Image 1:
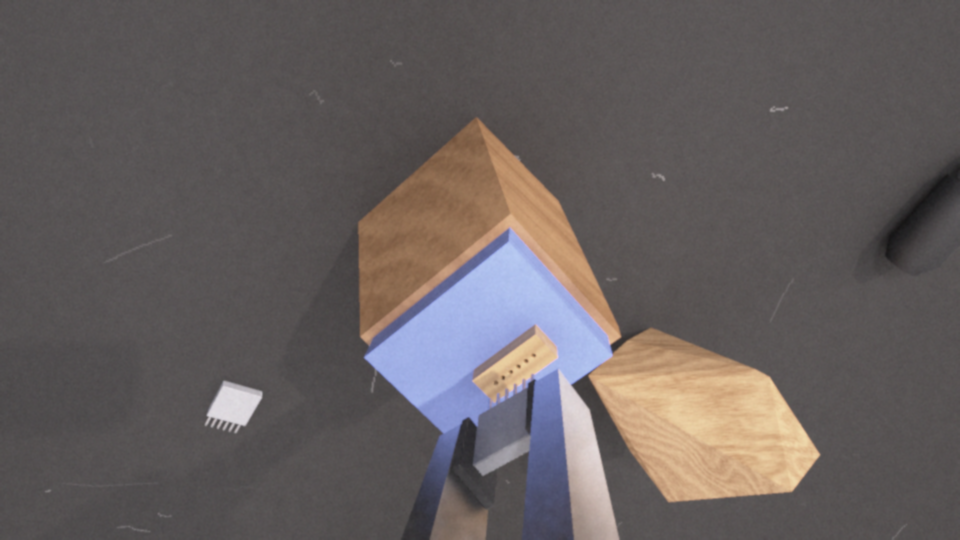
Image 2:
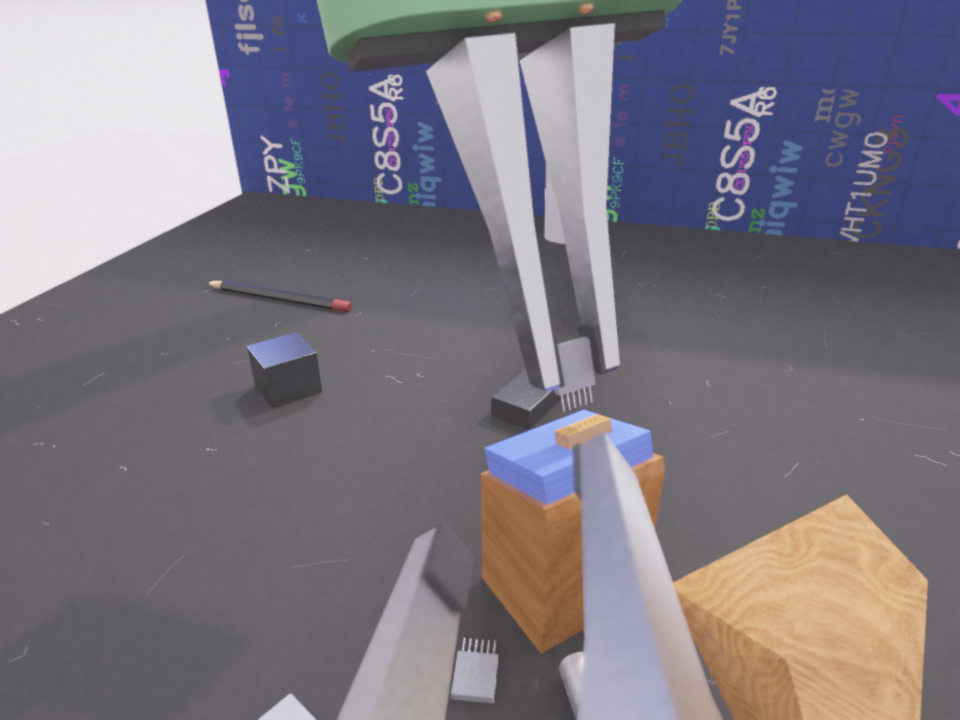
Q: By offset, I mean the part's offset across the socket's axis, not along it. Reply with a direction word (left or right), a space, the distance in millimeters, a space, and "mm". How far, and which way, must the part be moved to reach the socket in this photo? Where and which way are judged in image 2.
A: right 1 mm
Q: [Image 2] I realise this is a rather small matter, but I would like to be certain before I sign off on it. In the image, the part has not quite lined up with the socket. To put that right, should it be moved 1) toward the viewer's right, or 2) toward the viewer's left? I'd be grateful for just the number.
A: 1
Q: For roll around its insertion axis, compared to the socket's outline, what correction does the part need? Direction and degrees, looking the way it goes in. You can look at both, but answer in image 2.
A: Counterclockwise 6°
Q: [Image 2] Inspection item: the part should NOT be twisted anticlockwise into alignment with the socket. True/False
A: False
